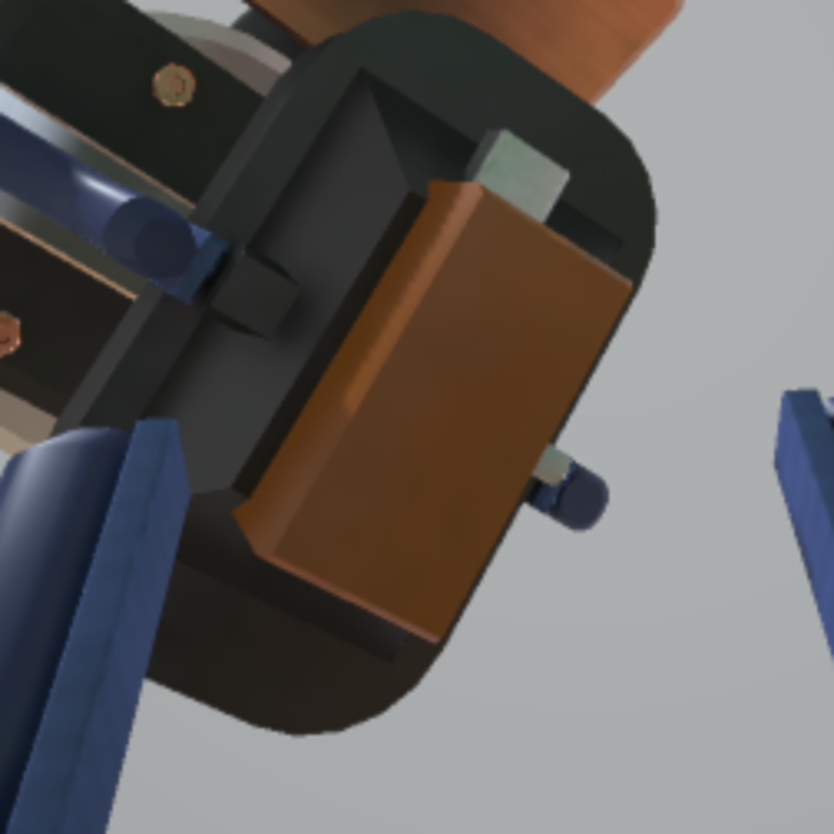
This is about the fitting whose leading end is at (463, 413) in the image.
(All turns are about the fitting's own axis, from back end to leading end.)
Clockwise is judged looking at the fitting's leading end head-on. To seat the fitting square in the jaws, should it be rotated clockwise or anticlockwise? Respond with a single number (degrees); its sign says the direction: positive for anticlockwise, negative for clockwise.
-2

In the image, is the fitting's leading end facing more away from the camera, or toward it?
toward
